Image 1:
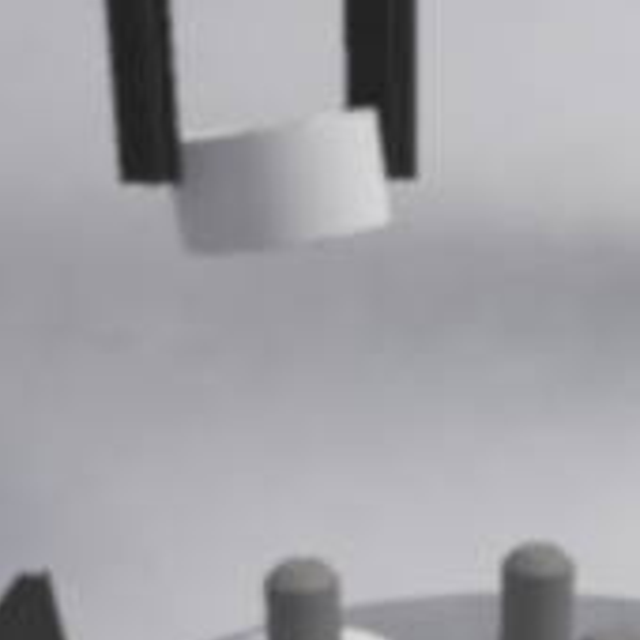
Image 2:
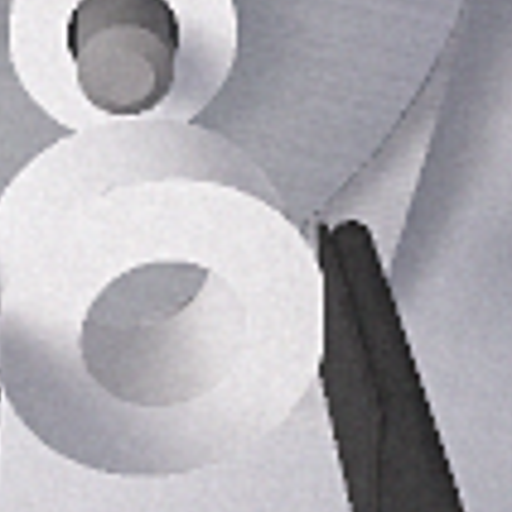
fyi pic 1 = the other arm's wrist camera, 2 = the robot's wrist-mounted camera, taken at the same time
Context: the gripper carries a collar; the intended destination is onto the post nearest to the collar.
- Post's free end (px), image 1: (301, 563)
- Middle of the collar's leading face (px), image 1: (286, 236)
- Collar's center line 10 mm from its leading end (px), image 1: (270, 145)
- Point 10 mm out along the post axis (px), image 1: (298, 486)
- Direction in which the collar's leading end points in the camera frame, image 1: [0.13, 0.92, 0.37]
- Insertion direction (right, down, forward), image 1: [0.01, 0.95, 0.33]
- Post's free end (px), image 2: (125, 77)
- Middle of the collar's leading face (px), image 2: (136, 261)
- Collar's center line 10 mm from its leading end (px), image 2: (158, 321)
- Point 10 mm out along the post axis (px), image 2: (127, 114)
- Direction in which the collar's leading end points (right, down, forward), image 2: [-0.11, -0.44, 0.89]
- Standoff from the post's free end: 40 mm
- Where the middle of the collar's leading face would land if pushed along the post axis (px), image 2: (125, 84)
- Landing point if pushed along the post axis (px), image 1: (299, 562)
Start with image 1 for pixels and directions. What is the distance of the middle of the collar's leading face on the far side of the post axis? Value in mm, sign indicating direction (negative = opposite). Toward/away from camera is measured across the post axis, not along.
1
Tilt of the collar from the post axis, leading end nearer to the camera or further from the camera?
Further
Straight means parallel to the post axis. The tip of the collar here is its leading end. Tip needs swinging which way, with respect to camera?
Toward the camera.
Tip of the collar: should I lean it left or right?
Left.
